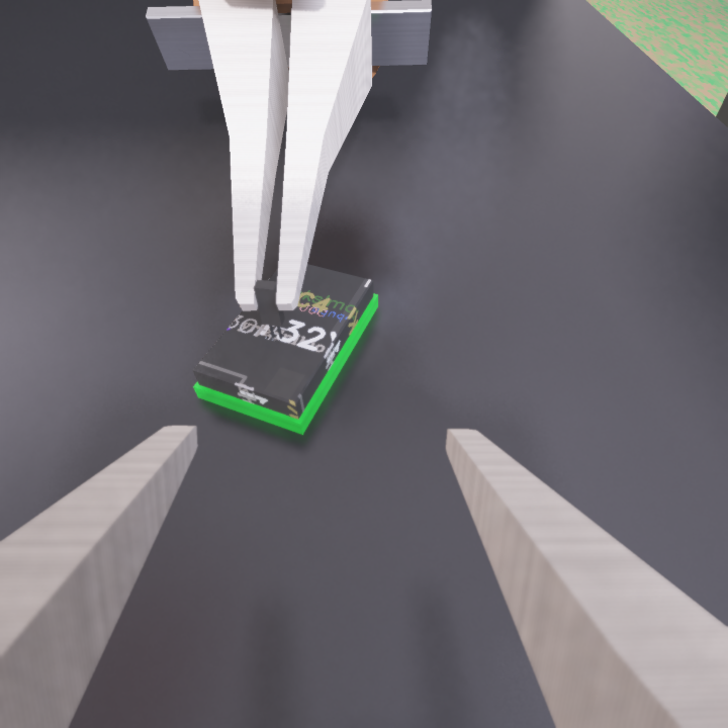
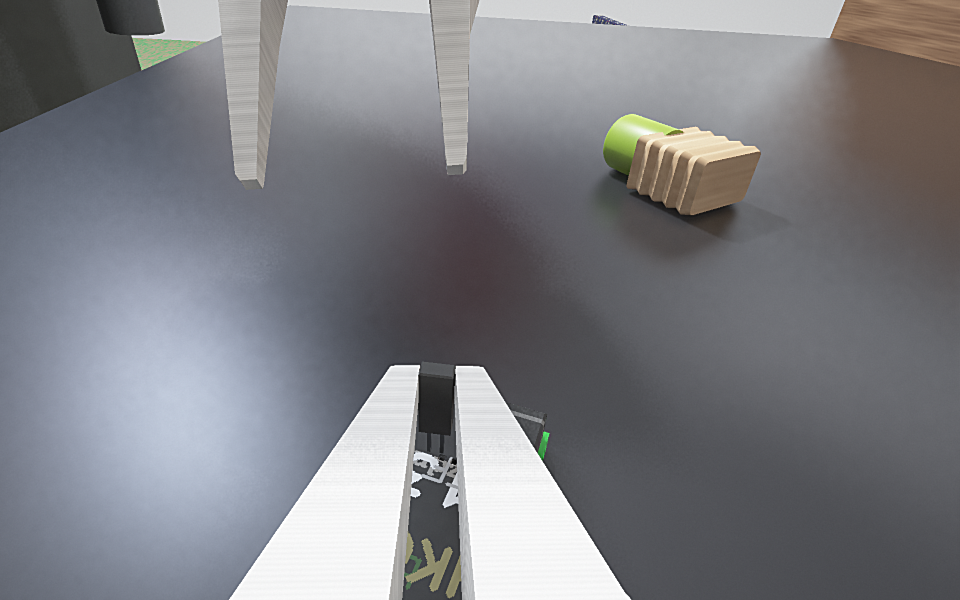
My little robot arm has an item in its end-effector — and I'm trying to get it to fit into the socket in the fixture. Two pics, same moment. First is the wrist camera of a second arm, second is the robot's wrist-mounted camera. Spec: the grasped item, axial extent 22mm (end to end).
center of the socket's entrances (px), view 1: (270, 338)
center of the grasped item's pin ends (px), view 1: (277, 337)
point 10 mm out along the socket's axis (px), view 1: (265, 315)
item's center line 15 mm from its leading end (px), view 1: (269, 302)
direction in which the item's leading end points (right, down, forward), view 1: [0.03, 0.66, 0.75]
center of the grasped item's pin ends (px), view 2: (435, 450)
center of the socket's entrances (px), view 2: (448, 459)
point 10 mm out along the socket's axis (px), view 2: (449, 425)
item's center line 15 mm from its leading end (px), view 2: (436, 396)
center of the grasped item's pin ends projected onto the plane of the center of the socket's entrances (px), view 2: (435, 455)
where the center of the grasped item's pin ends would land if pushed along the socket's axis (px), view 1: (277, 340)

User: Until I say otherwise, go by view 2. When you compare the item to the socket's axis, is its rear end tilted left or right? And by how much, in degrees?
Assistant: 0°

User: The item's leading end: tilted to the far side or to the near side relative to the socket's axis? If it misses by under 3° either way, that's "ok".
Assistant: ok

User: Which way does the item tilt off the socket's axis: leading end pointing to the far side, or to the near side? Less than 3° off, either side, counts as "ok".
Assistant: ok

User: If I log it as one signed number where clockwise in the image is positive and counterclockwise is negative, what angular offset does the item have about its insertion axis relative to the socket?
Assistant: -13°

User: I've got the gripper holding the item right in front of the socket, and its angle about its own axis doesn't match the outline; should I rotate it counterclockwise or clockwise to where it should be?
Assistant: Rotate it 13° clockwise.

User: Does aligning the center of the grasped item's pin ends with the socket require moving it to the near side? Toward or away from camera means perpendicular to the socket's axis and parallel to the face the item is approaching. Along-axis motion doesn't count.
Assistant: yes

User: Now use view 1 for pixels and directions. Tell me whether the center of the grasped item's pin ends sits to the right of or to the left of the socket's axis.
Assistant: right
